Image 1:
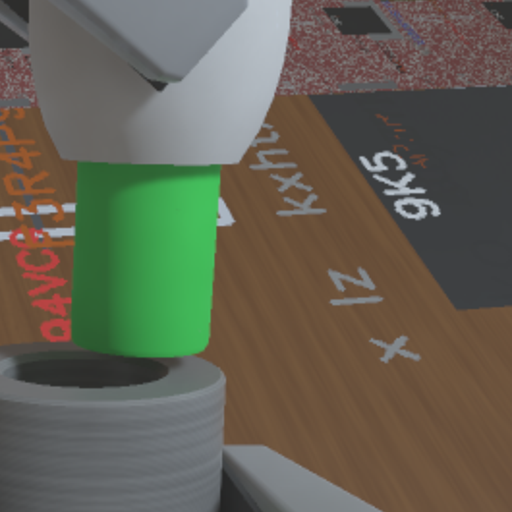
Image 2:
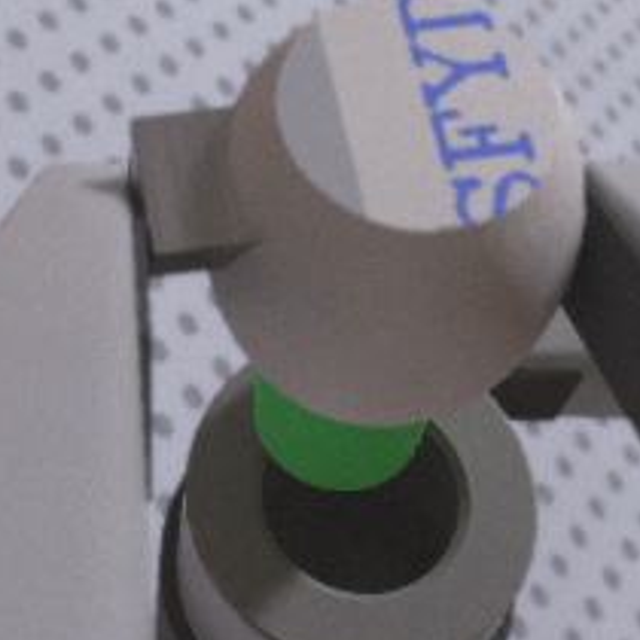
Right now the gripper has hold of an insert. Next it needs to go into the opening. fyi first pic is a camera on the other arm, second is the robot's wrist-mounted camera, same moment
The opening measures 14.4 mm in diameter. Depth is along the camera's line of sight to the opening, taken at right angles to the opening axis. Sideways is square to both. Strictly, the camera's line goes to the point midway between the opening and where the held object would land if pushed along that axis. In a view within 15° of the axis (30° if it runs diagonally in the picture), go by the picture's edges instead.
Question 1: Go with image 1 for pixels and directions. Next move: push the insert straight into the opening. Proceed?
Not yet. Move the insert 5 mm to the left and 2 mm nearer to the camera. Then push it straight in.
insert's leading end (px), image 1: [138, 343]
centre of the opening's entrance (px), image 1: [81, 367]
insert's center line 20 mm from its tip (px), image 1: [150, 124]
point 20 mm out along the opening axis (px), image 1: [85, 147]
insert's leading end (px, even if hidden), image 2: [336, 410]
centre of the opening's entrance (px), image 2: [360, 492]
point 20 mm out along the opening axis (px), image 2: [395, 386]
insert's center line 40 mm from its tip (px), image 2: [411, 127]
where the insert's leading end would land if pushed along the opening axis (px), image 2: [334, 420]
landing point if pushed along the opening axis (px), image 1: [137, 363]
